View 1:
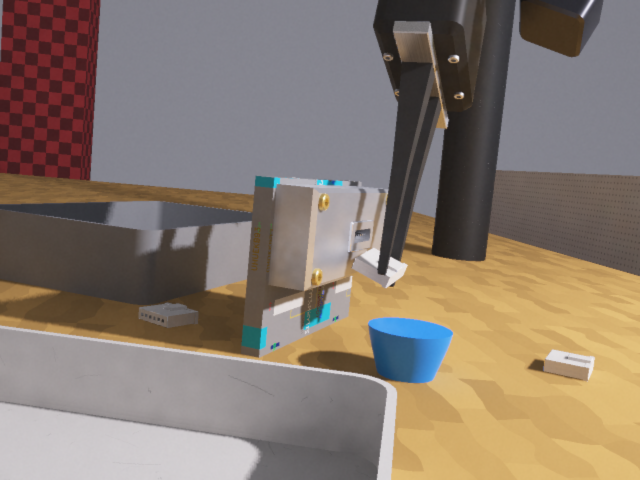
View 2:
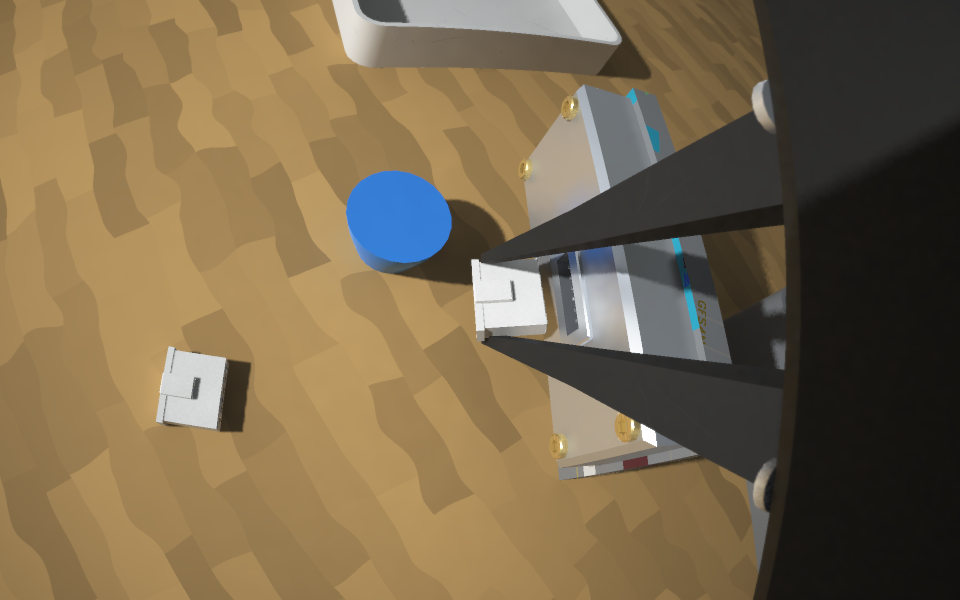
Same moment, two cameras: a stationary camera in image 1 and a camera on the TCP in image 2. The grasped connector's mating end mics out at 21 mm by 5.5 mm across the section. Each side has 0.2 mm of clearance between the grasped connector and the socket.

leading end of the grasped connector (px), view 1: (362, 257)
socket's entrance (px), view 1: (362, 235)
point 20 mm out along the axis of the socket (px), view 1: (403, 241)
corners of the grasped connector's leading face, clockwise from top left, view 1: (355, 257), (373, 247), (369, 257), (351, 267)
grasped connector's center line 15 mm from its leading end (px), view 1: (390, 272)
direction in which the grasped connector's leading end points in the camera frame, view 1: [-0.82, -0.46, 0.33]
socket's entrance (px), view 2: (567, 292)
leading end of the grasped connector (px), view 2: (541, 295)
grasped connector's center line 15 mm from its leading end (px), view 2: (487, 298)
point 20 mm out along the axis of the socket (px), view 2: (495, 286)
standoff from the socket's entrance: 2.1 mm
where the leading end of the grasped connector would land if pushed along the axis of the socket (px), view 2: (548, 295)
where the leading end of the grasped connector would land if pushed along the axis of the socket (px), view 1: (358, 256)

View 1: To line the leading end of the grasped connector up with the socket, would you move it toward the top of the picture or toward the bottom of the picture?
up

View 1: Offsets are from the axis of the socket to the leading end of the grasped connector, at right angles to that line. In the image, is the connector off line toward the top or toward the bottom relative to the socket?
Toward the bottom

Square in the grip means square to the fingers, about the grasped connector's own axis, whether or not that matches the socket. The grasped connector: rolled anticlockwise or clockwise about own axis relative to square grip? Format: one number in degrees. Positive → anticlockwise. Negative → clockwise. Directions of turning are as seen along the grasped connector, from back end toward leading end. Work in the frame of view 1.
32

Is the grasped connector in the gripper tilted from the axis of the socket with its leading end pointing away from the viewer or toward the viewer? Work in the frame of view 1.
toward

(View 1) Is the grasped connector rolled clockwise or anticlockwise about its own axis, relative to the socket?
anticlockwise

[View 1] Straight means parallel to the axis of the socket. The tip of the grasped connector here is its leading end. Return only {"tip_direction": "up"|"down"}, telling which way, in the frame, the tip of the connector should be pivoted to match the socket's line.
{"tip_direction": "down"}

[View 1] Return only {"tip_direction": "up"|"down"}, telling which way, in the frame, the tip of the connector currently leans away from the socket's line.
{"tip_direction": "up"}

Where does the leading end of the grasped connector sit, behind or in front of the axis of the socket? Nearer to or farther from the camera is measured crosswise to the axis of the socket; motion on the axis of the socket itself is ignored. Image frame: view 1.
in front
